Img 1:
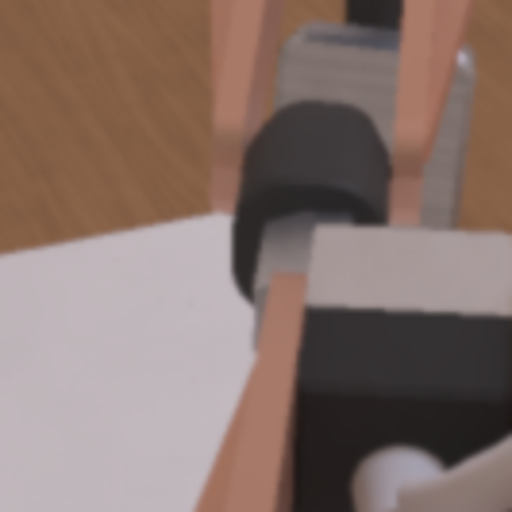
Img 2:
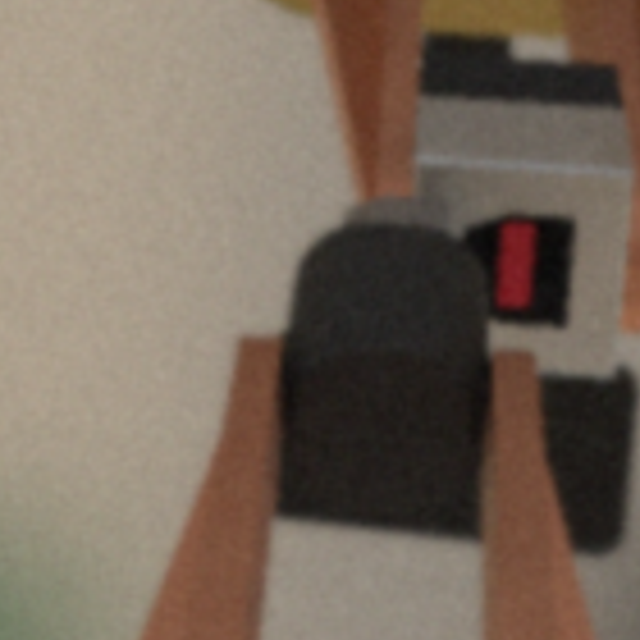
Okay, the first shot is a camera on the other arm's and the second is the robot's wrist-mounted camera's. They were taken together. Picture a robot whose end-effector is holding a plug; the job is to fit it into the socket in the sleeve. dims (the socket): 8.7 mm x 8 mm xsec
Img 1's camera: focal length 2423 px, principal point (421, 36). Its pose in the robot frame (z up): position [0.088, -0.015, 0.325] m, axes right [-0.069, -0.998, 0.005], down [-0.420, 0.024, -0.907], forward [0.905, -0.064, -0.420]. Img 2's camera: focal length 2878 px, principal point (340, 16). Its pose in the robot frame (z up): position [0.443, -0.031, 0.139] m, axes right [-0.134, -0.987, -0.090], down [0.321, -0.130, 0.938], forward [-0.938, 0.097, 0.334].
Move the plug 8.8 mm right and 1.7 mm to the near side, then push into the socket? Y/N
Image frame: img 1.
Yes. It's already straight, so go ahead.
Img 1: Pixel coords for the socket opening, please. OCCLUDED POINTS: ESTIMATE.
(410, 317)
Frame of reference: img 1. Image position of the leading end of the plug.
(298, 324)
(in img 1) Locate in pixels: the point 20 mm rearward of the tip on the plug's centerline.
(314, 208)
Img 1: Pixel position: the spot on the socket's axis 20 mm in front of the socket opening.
(416, 201)
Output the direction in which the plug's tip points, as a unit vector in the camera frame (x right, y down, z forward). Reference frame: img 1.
[-0.02, 0.40, -0.92]
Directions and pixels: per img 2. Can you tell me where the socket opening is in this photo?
(516, 269)
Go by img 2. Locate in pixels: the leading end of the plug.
(394, 245)
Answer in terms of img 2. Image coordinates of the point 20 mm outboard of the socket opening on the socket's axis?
(521, 389)
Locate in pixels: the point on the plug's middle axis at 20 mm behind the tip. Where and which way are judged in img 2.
(386, 363)
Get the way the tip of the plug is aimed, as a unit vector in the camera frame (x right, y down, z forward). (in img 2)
[0.04, -0.31, 0.95]
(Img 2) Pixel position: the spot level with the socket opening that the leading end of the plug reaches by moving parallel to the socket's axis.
(394, 245)
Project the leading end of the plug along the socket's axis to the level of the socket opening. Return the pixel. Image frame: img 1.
(298, 325)
